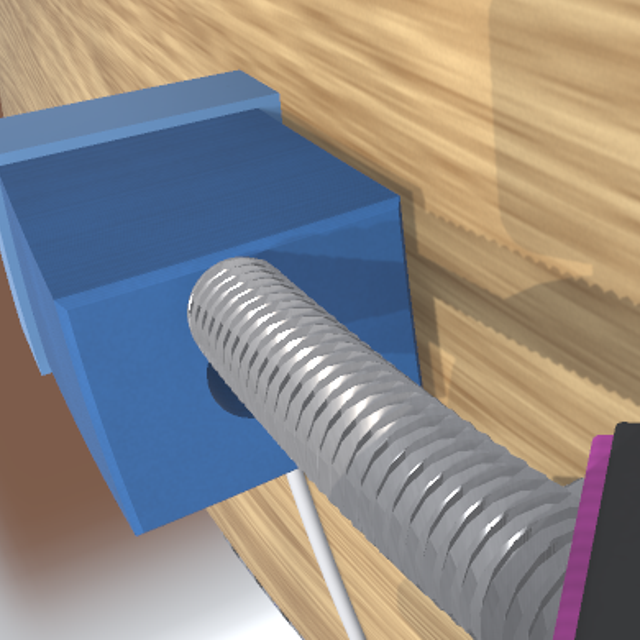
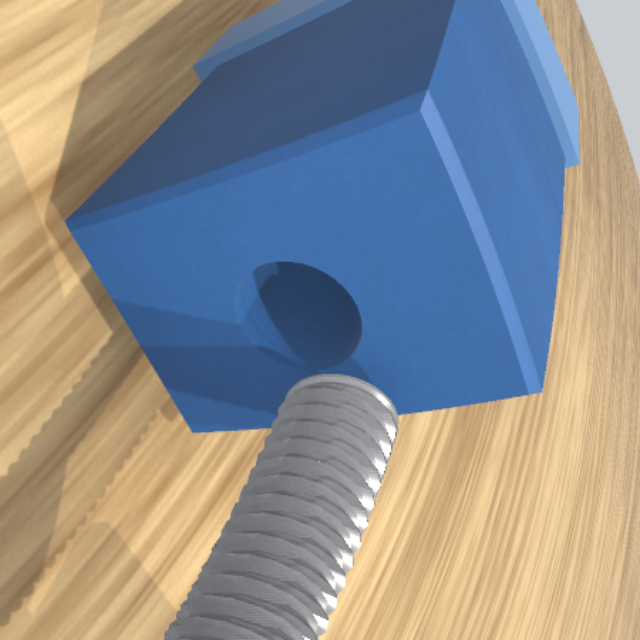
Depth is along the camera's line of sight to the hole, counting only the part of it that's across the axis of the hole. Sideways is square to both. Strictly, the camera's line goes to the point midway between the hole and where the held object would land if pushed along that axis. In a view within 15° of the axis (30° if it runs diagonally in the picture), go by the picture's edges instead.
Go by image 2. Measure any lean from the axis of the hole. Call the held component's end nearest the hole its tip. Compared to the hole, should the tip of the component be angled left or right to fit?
Right.

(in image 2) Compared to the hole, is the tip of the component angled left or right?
Left.

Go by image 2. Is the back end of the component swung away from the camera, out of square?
Yes

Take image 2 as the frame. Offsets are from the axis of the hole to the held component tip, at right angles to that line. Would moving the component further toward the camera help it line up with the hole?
Yes

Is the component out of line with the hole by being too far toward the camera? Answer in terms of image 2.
No

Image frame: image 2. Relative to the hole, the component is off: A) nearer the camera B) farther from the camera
B

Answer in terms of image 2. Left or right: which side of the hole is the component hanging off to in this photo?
right

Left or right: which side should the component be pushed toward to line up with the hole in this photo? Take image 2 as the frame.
left
